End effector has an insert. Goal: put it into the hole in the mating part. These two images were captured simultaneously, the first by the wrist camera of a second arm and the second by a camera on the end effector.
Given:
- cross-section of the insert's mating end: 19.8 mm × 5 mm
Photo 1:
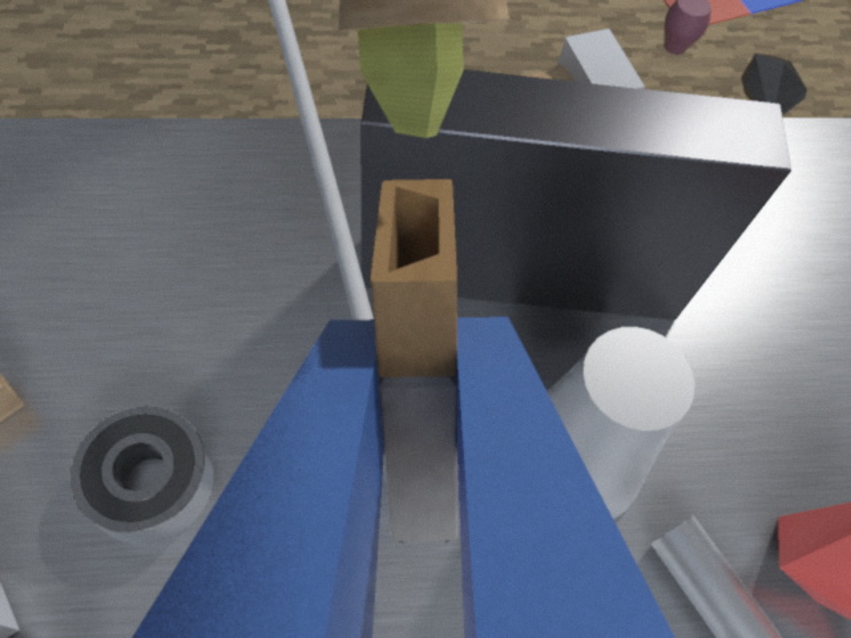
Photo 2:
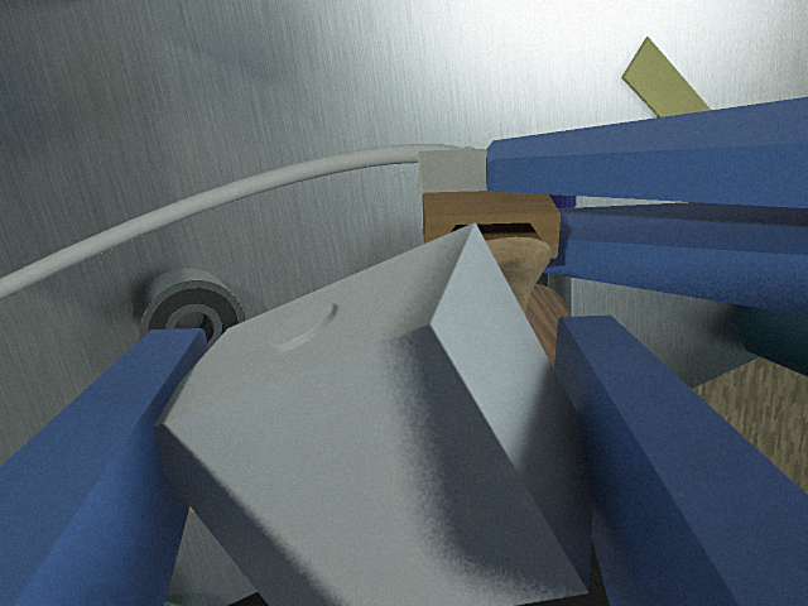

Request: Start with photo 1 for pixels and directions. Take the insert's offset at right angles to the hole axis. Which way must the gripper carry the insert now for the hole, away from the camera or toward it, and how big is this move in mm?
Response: Toward the camera, 6.1 mm.
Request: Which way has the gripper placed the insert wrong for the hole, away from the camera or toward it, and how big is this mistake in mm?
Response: Away from the camera, 6.1 mm.
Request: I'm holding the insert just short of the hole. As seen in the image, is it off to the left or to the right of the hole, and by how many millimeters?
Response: To the right, 0.6 mm
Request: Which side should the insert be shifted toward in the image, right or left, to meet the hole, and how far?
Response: Left, 0.6 mm
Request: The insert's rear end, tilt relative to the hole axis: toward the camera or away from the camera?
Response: away
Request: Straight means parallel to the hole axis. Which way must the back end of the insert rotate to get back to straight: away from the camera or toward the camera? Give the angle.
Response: Toward the camera, 16°
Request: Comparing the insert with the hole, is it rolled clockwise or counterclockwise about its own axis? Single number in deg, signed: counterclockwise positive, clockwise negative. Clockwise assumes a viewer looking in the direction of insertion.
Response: 28
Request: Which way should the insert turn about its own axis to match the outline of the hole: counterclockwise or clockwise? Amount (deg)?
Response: 28 degrees clockwise
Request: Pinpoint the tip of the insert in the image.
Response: (418, 134)
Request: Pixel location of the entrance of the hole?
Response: (415, 225)
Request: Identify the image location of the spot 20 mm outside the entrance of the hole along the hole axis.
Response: (409, 49)
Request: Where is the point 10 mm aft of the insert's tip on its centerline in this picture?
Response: (413, 42)
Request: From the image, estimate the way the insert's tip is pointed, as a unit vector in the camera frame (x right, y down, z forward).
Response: [0.04, 0.94, 0.34]
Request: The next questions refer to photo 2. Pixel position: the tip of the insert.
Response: (462, 256)
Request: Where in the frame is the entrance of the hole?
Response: (492, 237)
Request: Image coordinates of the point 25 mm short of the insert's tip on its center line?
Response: (430, 330)
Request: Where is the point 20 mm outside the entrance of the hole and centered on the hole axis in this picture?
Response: (508, 287)
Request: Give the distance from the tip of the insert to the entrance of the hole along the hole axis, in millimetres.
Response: 8.6
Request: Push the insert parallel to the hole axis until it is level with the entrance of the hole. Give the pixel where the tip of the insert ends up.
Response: (458, 236)
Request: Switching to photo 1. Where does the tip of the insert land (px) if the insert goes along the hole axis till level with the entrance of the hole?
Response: (420, 201)
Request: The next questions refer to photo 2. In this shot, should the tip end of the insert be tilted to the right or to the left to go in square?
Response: It should be tilted to the left.
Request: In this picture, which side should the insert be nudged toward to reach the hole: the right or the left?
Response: It should be nudged toward the right.
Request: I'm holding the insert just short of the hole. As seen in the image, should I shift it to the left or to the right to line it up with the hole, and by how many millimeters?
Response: To the right, 5.8 mm
